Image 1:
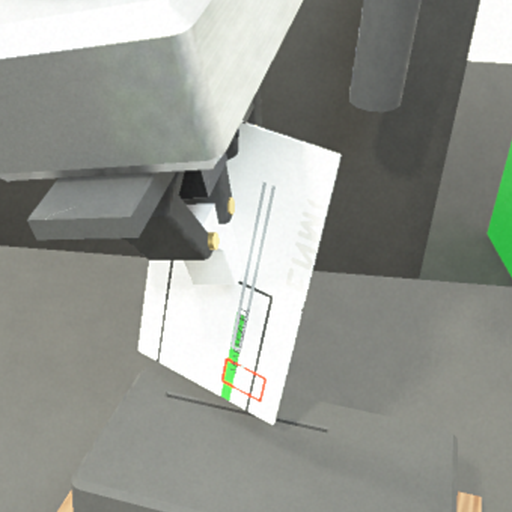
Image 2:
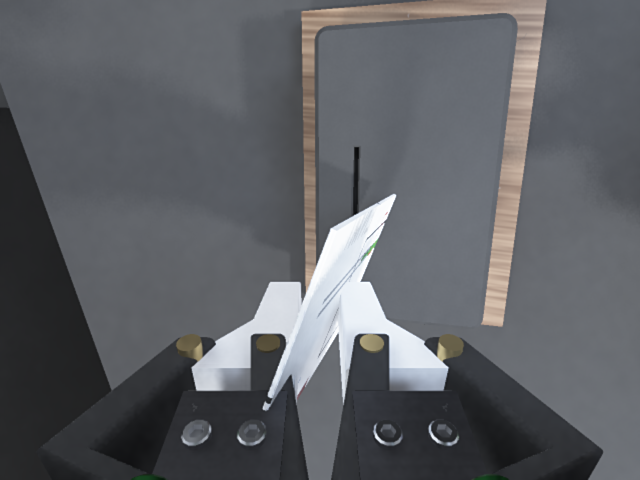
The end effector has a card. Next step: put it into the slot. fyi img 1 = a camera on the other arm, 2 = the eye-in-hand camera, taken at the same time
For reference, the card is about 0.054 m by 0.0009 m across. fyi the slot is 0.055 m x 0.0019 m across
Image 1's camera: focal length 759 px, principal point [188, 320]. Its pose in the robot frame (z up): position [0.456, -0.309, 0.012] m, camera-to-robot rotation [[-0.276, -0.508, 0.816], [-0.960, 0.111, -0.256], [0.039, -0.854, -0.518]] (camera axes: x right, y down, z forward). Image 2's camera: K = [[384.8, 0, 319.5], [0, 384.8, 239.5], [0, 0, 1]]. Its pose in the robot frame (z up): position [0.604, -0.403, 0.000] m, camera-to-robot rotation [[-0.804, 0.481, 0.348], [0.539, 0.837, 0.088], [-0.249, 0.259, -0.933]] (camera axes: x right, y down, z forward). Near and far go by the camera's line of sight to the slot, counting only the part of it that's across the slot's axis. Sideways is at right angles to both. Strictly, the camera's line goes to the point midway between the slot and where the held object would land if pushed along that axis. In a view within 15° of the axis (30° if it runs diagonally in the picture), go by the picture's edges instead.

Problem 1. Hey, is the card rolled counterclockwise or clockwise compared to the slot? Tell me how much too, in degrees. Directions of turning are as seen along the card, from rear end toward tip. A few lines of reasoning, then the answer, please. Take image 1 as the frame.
Across its tip, its midline runs from [142, 352] to [269, 422]
Matched to the slot, that would run from [129, 363] to [279, 408]
So it's rolled about 19° clockwise
Answer: clockwise, 19 degrees
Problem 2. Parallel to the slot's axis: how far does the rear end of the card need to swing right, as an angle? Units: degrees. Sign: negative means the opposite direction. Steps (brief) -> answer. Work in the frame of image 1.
Tip at [202, 385]
50 mm back along its center line: [228, 246]
If it were straight, that would be at [211, 245]
The difference has a component of 16.7 px right
At about 3.46 px/mm, that's 16.7 / 3.46 = 4.8 mm
Its rear end leans asin(4.8 / 50) = 6° that way, so its tip points left
Answer: -6
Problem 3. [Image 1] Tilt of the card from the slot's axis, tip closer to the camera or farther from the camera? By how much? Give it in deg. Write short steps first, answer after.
Tip at [202, 385]
50 mm back along its center line: [228, 246]
If it were straight, that would be at [211, 245]
The difference has a component of 1.0 px farther from the camera
At about 1.5 px/mm, that's 1.0 / 1.5 = 0.7 mm
Its rear end leans asin(0.7 / 50) = 1° that way, so its tip points closer to the camera
Answer: closer, 1 degree
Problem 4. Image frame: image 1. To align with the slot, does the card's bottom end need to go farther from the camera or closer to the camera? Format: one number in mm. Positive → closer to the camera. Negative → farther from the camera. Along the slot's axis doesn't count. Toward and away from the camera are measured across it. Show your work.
Image 1: tip at [202, 385], slot at [245, 411]
Image 2: tip at [366, 263], slot at [354, 220]
Let g be the gap along the axis, d the offset away from image 1's camera, and s the offset to the right in image 1
s ≈ -14.5 mm
In image 1 it looks 6.8 mm out along the axis: 0.79 g + 0.61 d + 0.02 s = 6.8
In image 2 it looks 13.0 mm across the axis (right is positive): -0.67 d - 0.75 s = 13.0
Solving: g = 11.4 mm, d = -3.2 mm
Answer: -3.2
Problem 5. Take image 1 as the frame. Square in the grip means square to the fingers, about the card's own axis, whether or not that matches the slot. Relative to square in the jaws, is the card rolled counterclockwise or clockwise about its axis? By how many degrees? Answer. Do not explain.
clockwise, 21 degrees
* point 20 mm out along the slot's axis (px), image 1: [249, 361]
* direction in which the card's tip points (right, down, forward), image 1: [-0.14, 0.85, 0.51]
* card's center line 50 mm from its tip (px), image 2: [331, 310]
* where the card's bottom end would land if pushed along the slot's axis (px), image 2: [370, 254]
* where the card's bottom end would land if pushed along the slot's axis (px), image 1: [201, 413]
